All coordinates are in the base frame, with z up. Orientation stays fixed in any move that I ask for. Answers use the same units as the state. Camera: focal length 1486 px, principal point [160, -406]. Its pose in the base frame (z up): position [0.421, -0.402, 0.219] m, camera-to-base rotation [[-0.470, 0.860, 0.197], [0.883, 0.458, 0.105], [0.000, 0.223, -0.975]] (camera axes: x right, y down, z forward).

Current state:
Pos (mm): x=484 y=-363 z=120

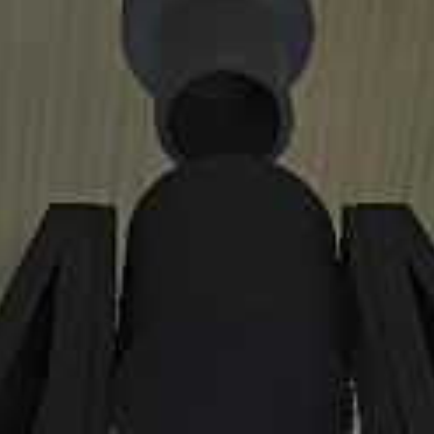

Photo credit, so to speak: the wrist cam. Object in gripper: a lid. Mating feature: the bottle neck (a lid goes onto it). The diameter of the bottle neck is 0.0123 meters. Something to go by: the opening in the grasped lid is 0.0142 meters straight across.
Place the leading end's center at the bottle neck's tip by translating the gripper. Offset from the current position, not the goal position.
x=-2 y=-1 z=-13

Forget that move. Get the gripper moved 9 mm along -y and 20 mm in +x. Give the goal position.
x=504 y=-372 z=120
